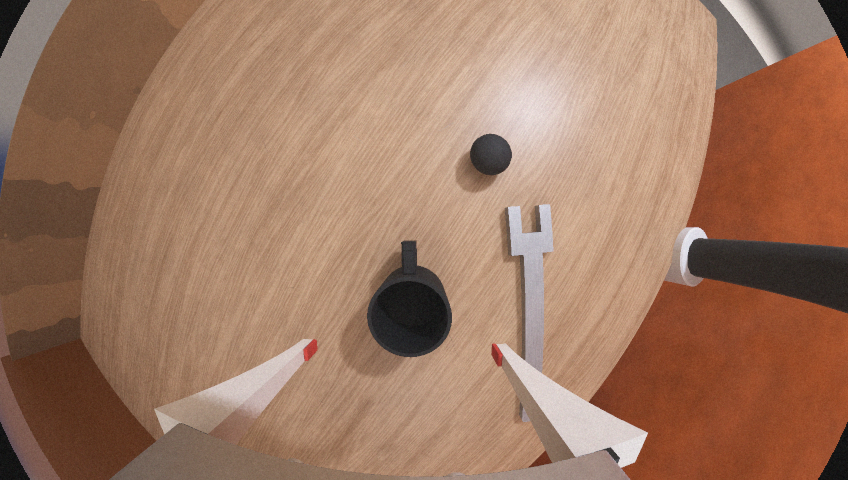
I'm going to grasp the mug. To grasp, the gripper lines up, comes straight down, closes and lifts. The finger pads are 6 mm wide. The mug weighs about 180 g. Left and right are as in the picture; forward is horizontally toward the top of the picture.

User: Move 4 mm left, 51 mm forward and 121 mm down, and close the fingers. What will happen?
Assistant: It's held firmly, and lifts cleanly.
